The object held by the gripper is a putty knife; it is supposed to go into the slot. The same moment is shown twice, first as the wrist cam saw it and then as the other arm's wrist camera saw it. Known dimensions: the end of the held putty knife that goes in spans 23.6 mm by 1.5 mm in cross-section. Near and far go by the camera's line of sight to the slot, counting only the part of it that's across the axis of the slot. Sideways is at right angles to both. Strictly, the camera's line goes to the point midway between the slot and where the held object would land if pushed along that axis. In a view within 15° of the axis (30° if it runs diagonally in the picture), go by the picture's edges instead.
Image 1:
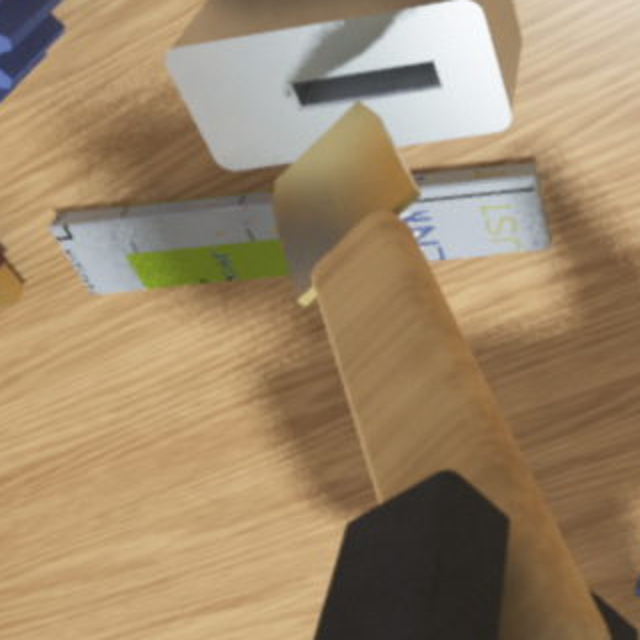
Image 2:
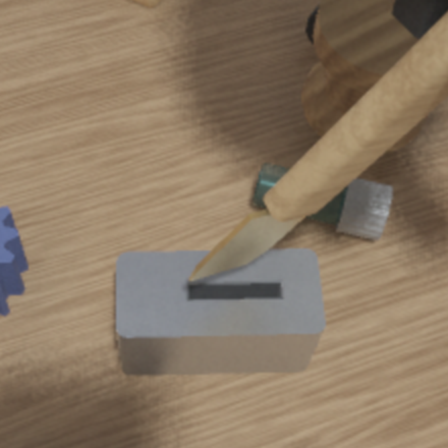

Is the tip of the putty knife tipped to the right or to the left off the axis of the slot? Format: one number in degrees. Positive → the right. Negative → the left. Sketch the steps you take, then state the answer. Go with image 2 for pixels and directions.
Tip at (218, 271)
50 mm back along its center line: (322, 173)
If it were straight, that would be at (231, 166)
The difference has a component of 92.3 px to the right
At about 4.57 px/mm, that's 92.3 / 4.57 = 20.2 mm
Its back end leans asin(20.2 / 50) = 24° that way, so its tip points to the left
So: -24
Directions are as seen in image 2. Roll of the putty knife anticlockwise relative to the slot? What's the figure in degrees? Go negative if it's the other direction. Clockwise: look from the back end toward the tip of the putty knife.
26
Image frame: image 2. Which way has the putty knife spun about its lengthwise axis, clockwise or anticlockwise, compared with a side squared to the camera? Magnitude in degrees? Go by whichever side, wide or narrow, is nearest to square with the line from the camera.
Clockwise, 21 deg
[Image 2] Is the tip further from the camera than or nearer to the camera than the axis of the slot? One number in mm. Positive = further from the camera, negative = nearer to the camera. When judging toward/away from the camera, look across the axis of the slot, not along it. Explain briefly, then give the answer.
Image 2: tip at (218, 271), slot at (235, 290)
Image 1: tip at (318, 141), slot at (365, 85)
Let g be the gap along the axis, d the offset away from image 2's camera, and s the offset to the right in image 2
s ≈ -5.4 mm
In image 2 it looks 4.3 mm out along the axis: 0.44 g + 0.9 d + 0.02 s = 4.3
In image 1 it looks 11.9 mm out along the axis: 0.55 g - 0.75 d - 0.37 s = 11.9
Solving: g = 14.8 mm, d = -2.3 mm
So: -2.3
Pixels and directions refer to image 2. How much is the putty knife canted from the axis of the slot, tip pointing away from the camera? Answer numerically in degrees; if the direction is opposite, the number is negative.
-6
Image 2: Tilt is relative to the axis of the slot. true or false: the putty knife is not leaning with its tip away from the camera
true
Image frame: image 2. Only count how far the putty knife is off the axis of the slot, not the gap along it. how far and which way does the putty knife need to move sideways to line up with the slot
5.4 mm right
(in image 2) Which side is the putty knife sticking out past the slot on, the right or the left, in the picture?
left
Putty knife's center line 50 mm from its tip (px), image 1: (383, 307)
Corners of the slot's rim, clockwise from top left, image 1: (290, 85), (432, 63), (439, 86), (300, 108)
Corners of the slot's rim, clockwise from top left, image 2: (188, 283), (281, 282), (282, 297), (188, 299)
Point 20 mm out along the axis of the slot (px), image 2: (241, 257)
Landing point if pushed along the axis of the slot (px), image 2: (215, 295)
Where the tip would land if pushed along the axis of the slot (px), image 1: (337, 97)
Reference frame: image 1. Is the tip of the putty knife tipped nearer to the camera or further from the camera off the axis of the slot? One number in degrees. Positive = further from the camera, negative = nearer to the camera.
16
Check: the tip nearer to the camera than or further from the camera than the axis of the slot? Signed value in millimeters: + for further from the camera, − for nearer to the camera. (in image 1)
4.6
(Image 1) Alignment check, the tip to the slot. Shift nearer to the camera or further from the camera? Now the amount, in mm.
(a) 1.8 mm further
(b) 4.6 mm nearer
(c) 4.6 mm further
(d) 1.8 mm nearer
b
